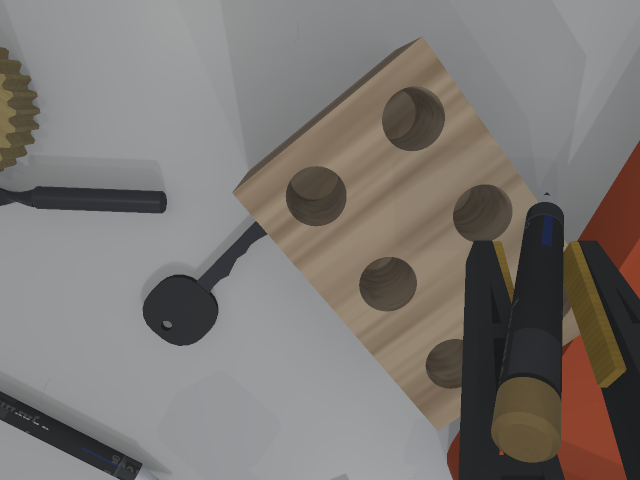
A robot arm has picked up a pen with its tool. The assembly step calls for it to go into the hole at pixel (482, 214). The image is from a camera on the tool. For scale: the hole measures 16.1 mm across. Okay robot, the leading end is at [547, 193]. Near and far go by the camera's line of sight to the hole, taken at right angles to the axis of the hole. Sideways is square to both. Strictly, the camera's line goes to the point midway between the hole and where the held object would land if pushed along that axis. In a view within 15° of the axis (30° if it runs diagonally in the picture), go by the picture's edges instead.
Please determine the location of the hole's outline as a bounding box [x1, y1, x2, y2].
[453, 184, 512, 242]
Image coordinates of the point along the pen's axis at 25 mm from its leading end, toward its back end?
[543, 233]
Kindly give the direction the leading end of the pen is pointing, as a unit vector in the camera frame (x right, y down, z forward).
[0.39, -0.43, 0.82]
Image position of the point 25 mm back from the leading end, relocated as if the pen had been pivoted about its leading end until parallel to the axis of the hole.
[598, 214]
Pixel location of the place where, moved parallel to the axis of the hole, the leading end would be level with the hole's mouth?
[543, 192]
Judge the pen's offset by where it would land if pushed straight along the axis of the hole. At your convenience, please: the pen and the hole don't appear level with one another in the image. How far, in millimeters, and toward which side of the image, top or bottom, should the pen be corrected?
Toward the bottom, 12.3 mm
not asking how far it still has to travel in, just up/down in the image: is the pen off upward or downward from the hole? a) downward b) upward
b
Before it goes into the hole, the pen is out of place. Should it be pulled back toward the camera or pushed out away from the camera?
Pulled back
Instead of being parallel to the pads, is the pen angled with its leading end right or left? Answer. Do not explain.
right
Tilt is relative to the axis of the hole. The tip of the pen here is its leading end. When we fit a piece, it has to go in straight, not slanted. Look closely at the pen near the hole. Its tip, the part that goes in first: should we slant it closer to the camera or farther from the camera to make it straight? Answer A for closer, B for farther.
A
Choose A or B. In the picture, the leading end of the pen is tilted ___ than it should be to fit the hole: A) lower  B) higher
B
